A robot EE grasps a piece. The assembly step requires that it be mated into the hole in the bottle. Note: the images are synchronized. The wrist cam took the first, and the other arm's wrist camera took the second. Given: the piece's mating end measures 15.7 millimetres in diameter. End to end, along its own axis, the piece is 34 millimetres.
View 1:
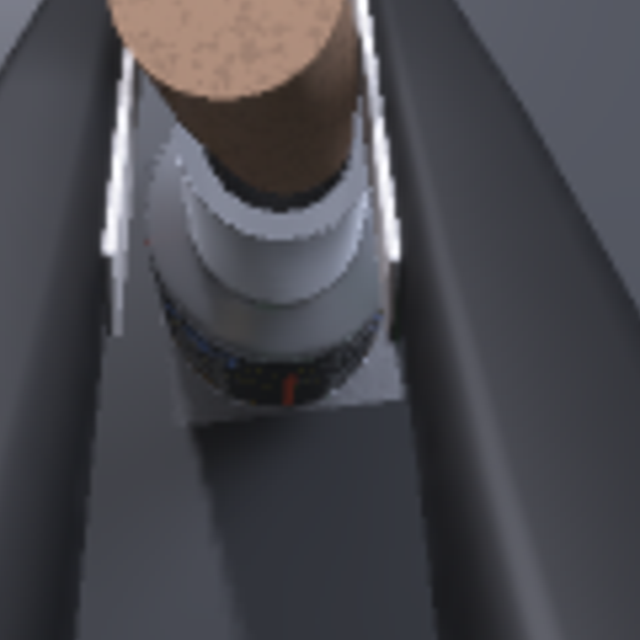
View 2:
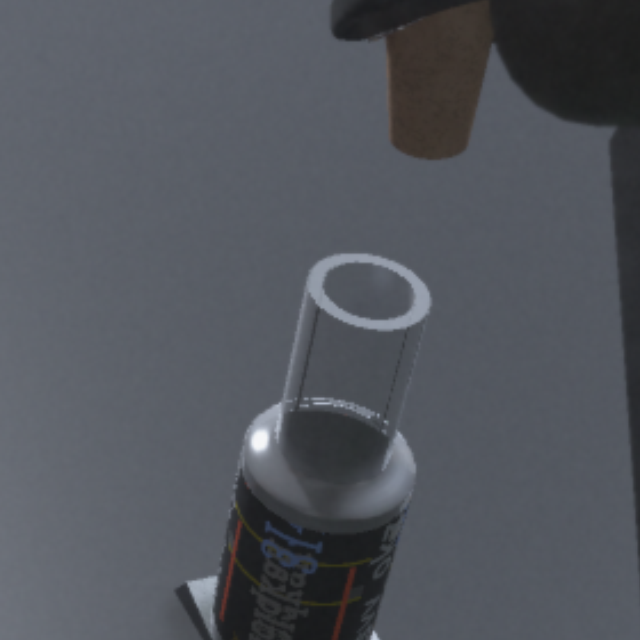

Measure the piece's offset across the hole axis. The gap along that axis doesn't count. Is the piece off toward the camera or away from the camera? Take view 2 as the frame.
toward the camera

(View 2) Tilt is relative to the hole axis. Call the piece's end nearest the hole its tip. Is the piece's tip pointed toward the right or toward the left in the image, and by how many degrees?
Toward the right, 7.0°

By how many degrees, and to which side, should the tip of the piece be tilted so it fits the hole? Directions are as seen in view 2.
7.0° to the left

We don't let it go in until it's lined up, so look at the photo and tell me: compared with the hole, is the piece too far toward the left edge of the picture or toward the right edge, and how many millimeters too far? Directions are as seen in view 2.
Toward the right edge, 3.6 mm

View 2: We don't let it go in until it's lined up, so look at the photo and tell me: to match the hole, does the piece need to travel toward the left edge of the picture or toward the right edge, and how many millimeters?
Toward the left edge, 3.6 mm

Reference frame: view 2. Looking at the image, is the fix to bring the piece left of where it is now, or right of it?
The fix is to bring it left.

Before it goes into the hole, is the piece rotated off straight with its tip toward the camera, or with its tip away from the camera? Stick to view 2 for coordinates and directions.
It's rotated with its tip away from the camera.
